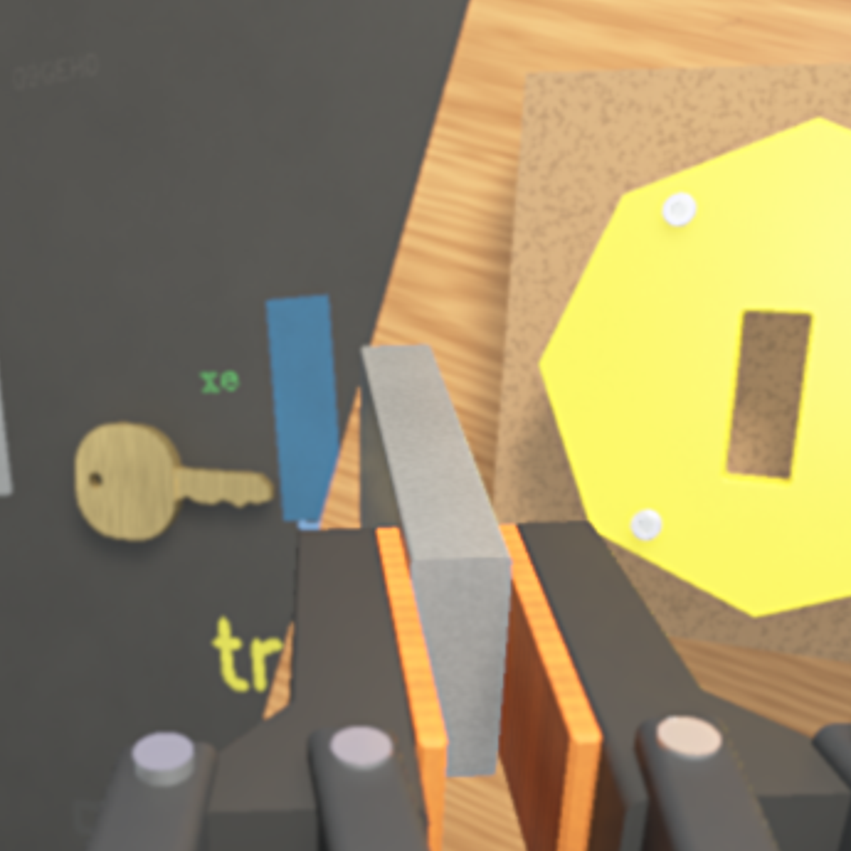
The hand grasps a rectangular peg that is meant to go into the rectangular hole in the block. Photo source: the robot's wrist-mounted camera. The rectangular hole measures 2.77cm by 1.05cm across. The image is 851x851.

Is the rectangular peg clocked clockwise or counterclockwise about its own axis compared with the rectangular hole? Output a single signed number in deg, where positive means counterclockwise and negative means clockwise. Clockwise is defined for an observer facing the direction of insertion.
0

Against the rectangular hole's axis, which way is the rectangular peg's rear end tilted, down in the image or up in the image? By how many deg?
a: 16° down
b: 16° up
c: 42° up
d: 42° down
a

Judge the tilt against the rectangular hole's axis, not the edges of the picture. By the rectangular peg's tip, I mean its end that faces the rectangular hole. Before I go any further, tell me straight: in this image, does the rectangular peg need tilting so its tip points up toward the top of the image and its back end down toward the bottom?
No

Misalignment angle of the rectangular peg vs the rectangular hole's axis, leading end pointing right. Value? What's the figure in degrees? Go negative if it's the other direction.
-25

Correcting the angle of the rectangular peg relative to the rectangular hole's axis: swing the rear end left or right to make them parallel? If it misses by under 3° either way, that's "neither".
left

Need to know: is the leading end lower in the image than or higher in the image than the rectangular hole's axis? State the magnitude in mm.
lower, 3 mm

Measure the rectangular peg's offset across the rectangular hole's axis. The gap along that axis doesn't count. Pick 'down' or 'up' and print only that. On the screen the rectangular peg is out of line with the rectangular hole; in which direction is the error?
down
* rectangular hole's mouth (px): [766, 398]

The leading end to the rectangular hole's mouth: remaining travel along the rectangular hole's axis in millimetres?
Can't tell exactly when looking along the axis: probably 33 to 56 mm. A side view would settle it.
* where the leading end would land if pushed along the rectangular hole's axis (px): [481, 402]
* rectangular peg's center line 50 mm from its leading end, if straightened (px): [244, 489]
